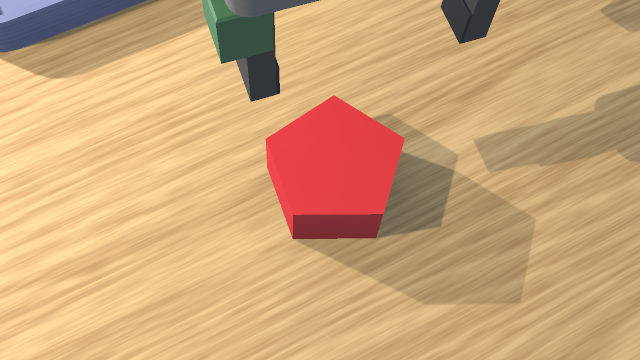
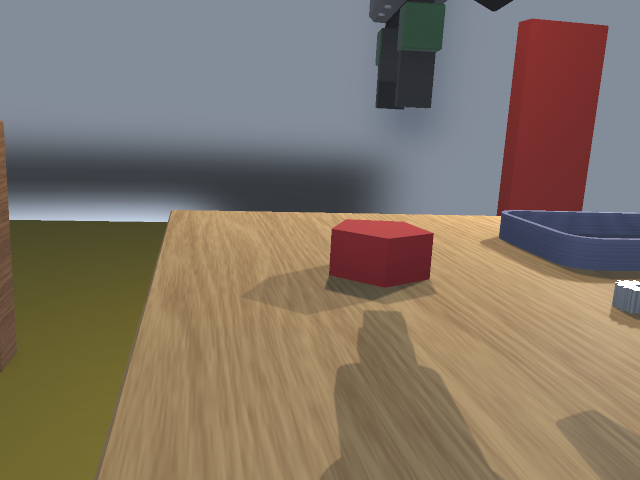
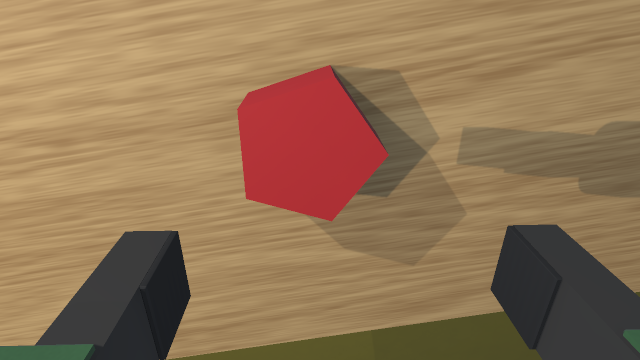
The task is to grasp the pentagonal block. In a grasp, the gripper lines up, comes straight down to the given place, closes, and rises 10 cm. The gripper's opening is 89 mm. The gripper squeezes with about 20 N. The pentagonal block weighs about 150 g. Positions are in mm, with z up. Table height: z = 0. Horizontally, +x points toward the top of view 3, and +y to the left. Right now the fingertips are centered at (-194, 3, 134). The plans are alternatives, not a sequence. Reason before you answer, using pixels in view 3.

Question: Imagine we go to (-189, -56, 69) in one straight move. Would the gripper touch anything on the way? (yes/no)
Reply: Path of the gripper's tip: (343, 261) to (462, 155)
Height above the table: 134 mm to 69 mm
Nothing is in the way.
Answer: no

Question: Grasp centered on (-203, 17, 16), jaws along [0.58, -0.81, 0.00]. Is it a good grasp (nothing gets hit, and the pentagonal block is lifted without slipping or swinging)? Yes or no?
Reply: Open fingertips: (243, 187) and (365, 103)
Their height above the table: 16 mm
Way in: clear.
The fingers overlap it by 22 mm from their tips.
Width at the pads: 77 mm
Once gripped, the pads press on it head-on.
Weight: about 150 g
Center of mass: (307, 143), 4 mm horizontally from the middle of where it's gripped
The pads can hold that.
Answer: Yes
